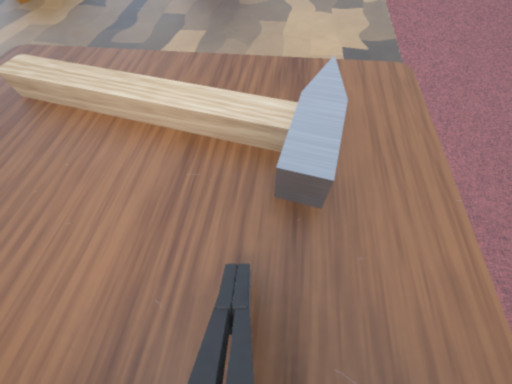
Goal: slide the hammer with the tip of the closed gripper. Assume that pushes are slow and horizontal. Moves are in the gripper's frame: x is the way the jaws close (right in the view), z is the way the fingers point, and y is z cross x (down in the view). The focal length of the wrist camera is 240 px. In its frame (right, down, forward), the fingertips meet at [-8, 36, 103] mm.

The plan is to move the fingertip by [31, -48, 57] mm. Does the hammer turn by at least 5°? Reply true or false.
true

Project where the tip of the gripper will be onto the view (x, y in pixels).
[295, 144]

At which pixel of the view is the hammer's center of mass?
[290, 127]

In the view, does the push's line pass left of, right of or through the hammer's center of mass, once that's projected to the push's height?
Right of it

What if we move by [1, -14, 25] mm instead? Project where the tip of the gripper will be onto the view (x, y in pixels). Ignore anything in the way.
[243, 220]
